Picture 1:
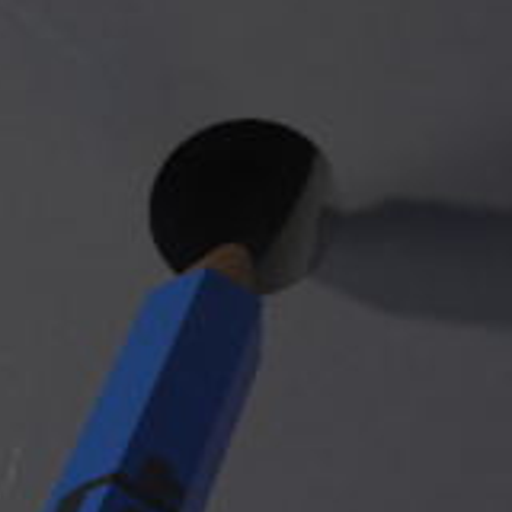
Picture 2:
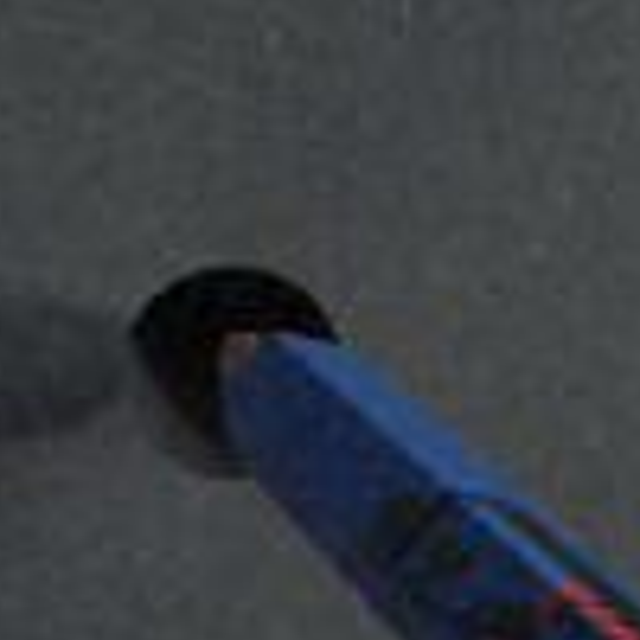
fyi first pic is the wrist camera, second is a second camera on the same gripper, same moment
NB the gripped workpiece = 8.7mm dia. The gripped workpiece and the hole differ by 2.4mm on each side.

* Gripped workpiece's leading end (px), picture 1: (241, 240)
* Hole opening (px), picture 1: (245, 209)
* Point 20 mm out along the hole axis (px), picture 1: (268, 327)
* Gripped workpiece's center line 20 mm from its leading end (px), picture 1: (194, 352)
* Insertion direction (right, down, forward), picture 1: [0.00, -0.44, 0.90]
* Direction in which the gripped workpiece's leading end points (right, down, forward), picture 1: [0.22, -0.42, 0.88]
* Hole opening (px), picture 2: (232, 373)
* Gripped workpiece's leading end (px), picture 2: (225, 339)
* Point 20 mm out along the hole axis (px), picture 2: (237, 480)
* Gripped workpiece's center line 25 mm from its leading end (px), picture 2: (337, 447)
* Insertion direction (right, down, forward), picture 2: [-0.02, -0.23, 0.97]
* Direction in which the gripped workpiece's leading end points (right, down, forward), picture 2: [-0.24, -0.18, 0.95]
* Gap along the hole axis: 0.2 mm
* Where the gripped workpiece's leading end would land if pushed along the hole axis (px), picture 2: (225, 338)
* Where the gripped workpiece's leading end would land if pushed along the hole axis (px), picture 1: (241, 239)
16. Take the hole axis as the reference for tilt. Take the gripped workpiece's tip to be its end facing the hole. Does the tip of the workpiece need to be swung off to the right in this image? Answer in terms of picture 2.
Yes.
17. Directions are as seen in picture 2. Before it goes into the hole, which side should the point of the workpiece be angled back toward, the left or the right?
It should be angled back toward the right.
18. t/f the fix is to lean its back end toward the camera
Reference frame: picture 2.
false
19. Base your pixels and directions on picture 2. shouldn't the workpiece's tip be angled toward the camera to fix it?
yes
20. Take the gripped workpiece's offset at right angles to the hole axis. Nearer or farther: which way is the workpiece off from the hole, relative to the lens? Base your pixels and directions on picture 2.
Nearer
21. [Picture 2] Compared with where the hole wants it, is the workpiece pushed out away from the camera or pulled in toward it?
Pulled in
